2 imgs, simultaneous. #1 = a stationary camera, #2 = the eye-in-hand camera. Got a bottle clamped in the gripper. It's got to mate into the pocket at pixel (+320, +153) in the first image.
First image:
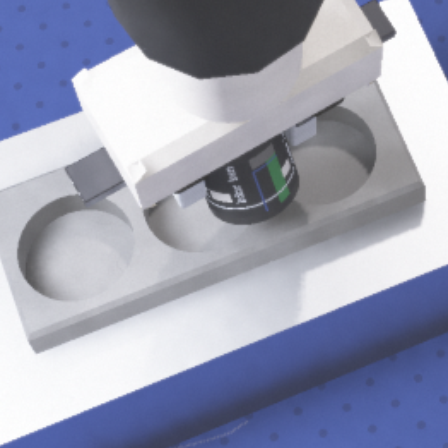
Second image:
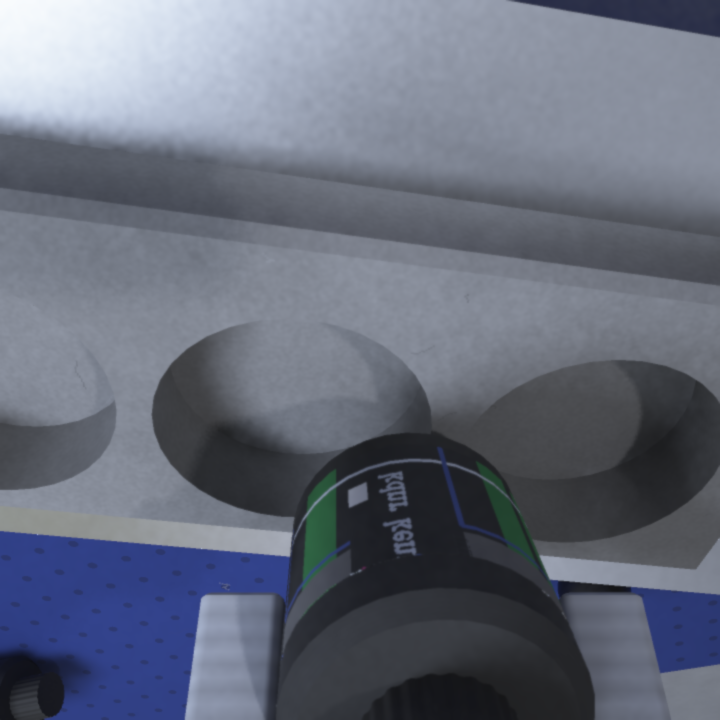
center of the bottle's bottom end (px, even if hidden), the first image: [255, 193]
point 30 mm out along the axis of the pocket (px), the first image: [313, 114]
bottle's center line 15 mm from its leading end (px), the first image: [243, 163]
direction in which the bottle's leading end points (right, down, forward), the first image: [0.14, 0.72, 0.68]
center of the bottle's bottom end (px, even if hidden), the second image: [404, 528]
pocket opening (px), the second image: [589, 461]
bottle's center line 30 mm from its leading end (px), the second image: [428, 677]
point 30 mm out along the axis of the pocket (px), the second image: [649, 648]
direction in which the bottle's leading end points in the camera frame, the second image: [-0.03, -0.34, 0.94]
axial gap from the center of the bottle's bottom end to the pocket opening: 8 mm
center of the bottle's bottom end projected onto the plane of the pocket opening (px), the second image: [401, 484]
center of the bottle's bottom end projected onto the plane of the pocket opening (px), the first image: [257, 203]

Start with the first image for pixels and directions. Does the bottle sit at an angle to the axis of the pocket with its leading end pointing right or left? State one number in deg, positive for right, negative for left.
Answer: 5

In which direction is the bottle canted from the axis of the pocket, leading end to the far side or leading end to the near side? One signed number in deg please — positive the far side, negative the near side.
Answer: -20

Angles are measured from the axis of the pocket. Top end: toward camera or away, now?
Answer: away

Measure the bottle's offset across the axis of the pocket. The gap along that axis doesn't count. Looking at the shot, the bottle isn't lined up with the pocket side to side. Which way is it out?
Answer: Left

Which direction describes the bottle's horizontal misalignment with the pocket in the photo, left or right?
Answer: Left

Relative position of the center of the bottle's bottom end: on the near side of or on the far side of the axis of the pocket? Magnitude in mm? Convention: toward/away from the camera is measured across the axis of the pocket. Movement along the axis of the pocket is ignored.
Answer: near side, 14 mm
